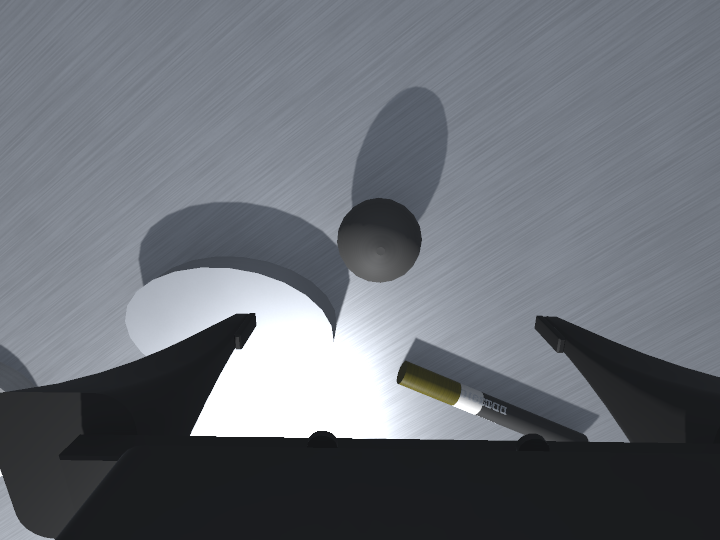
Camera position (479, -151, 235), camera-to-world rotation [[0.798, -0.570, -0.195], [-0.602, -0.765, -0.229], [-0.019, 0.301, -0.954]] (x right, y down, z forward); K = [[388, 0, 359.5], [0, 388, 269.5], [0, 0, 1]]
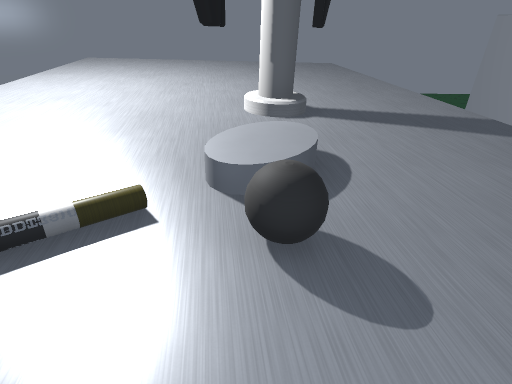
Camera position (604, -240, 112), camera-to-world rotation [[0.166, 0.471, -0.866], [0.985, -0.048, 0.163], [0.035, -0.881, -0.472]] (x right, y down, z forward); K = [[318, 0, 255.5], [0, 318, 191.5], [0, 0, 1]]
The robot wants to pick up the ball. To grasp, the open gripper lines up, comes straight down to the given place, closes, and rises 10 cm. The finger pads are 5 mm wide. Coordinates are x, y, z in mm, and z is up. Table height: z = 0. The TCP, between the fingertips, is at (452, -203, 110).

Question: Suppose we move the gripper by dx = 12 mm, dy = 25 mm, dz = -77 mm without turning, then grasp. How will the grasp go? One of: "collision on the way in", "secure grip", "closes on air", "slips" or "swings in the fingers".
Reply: slips
